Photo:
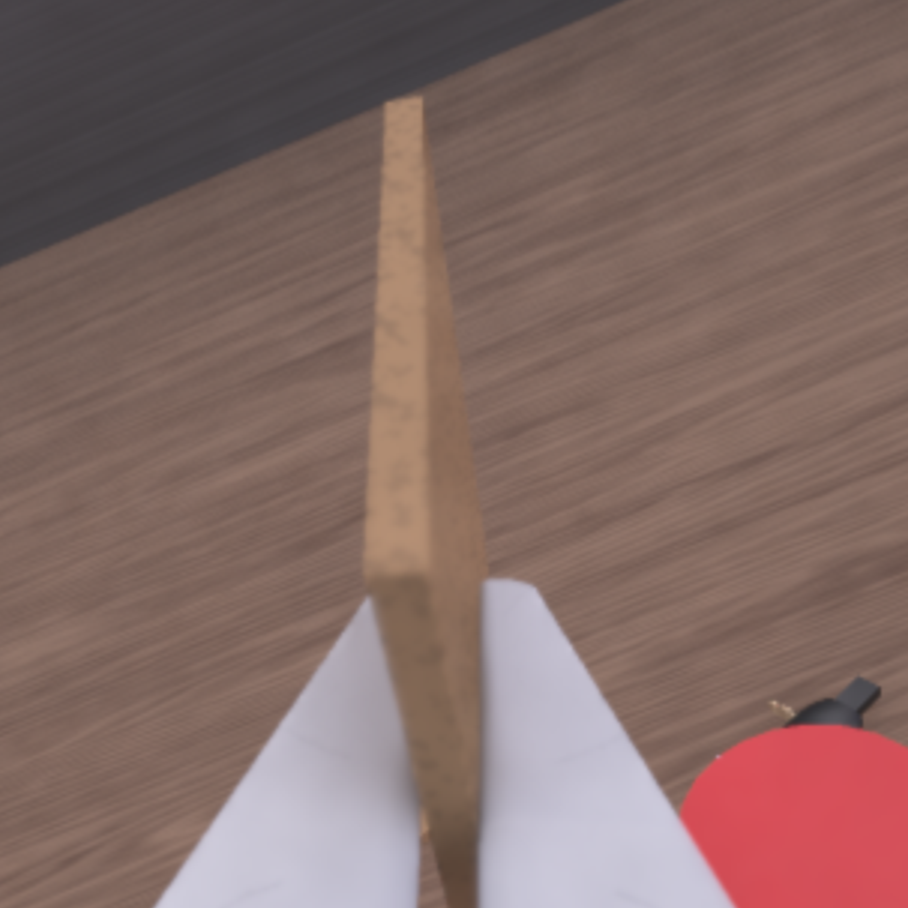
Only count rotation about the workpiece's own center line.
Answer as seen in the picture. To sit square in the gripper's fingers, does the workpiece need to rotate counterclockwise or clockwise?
Clockwise

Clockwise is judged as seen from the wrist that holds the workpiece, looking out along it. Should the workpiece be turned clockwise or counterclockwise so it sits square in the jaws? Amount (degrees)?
8° clockwise
